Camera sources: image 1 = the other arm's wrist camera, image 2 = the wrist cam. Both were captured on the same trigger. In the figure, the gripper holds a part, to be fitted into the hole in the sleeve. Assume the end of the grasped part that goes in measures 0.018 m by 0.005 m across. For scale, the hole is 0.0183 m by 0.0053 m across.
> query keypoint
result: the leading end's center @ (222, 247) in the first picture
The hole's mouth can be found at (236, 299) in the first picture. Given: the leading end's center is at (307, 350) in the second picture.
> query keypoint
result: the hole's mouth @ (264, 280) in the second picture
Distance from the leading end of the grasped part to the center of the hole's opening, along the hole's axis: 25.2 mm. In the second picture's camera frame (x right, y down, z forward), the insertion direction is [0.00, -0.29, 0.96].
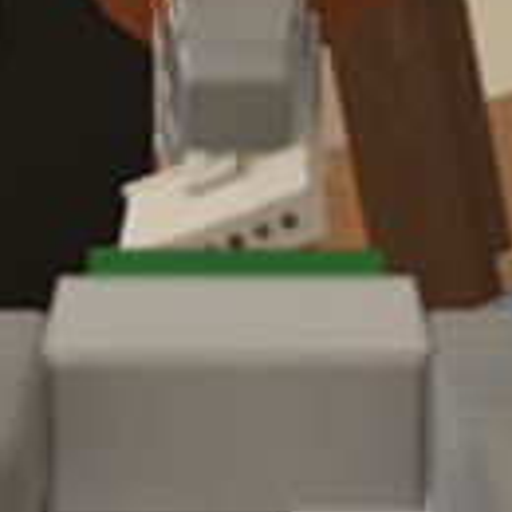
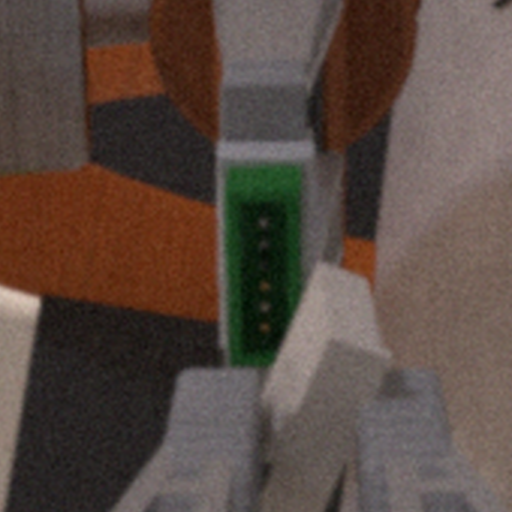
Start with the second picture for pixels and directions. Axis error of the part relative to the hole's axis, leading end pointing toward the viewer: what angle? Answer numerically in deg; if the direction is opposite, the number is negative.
0
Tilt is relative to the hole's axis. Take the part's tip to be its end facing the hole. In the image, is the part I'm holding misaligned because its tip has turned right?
No
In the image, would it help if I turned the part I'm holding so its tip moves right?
Yes
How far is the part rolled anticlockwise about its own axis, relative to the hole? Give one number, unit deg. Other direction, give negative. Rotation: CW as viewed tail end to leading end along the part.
-22
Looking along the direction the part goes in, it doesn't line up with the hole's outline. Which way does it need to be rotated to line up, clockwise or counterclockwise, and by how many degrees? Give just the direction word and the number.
counterclockwise 22
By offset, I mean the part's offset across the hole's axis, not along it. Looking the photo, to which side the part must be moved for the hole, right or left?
Left
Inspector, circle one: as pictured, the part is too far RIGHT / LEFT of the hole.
Right
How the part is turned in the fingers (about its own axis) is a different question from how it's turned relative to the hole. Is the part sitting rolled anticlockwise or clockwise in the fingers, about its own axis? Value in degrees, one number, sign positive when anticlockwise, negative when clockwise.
-22
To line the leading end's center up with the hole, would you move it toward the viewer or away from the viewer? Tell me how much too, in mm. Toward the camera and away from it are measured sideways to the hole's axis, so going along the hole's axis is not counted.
Away, 1.4 mm
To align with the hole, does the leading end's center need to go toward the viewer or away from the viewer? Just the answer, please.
Away
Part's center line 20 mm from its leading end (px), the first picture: (226, 183)
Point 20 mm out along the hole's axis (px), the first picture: (236, 213)
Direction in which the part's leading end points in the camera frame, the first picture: [-0.01, 0.25, -0.97]
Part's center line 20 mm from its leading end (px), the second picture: (315, 436)
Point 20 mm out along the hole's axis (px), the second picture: (258, 342)
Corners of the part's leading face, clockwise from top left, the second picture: (318, 259), (367, 277), (297, 437), (250, 420)
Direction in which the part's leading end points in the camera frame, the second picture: [-0.03, -0.30, 0.95]
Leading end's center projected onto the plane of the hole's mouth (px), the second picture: (307, 270)
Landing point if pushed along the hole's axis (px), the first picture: (220, 360)
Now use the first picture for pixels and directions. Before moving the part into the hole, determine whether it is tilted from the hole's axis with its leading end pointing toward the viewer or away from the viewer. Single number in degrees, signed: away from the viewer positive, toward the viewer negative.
-2
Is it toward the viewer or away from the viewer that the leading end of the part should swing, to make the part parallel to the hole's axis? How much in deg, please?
Away, 2°
